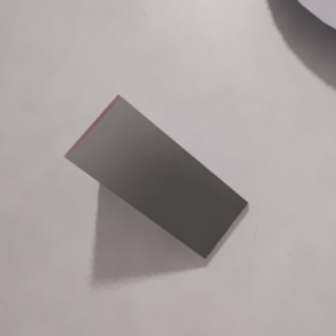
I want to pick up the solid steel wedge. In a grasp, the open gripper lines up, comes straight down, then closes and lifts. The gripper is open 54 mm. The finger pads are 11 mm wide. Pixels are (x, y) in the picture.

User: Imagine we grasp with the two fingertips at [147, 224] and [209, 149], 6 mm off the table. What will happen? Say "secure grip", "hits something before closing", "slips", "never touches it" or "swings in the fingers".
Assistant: secure grip
